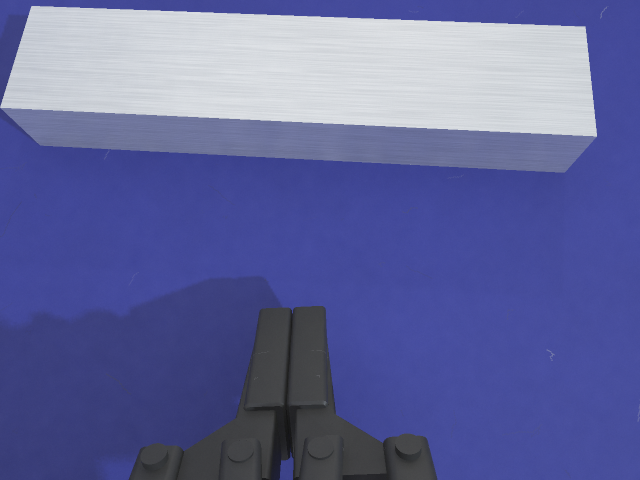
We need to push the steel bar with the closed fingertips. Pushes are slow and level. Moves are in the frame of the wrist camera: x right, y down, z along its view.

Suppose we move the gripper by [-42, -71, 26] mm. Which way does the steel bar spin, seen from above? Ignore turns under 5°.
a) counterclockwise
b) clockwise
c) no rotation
b

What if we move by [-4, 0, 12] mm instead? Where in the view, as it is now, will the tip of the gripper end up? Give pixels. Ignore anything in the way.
[280, 325]

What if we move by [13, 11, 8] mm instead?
[342, 366]
